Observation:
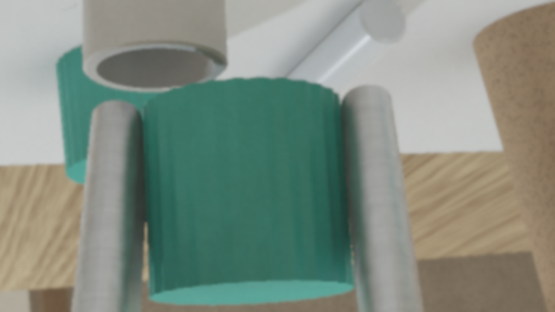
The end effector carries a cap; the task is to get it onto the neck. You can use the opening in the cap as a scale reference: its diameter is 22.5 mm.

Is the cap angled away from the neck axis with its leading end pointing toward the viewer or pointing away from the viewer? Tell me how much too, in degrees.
toward, 2°

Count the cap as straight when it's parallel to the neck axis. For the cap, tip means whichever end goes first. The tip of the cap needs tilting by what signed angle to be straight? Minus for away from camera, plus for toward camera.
-2°

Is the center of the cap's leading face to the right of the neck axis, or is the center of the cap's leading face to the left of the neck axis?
right

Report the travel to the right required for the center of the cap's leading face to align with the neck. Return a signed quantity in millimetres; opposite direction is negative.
-12.0

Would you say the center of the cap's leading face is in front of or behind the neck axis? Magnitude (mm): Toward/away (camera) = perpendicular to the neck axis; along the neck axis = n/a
in front, 2.2 mm

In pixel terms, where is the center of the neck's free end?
(155, 69)

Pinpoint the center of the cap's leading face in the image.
(241, 106)

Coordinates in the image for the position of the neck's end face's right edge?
(225, 66)

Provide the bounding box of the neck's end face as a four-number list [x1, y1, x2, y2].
[85, 44, 225, 91]

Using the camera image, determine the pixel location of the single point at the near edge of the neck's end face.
(152, 44)

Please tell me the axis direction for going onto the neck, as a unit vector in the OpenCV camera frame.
[-0.04, -0.97, 0.25]

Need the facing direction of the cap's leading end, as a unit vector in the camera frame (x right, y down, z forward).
[-0.05, -0.98, 0.22]

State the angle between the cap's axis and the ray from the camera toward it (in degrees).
74°

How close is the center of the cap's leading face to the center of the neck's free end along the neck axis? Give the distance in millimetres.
6.9 mm

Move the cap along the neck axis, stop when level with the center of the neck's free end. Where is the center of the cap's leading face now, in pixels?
(239, 60)

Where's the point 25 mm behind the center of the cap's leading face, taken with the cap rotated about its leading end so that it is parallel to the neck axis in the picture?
(250, 282)

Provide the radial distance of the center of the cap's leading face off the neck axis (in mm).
12.2 mm
